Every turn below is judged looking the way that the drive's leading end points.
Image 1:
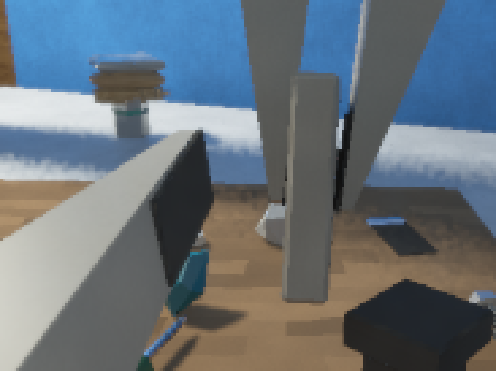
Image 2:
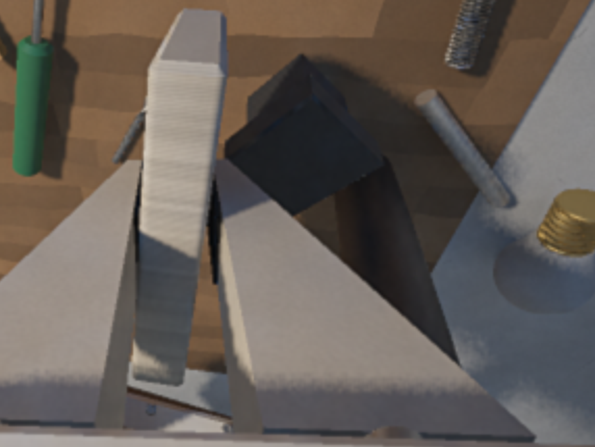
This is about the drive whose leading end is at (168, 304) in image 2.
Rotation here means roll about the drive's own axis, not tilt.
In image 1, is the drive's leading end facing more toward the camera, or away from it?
Toward
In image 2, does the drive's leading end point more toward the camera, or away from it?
Away
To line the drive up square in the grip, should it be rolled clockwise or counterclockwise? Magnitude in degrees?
Counterclockwise, 5 degrees
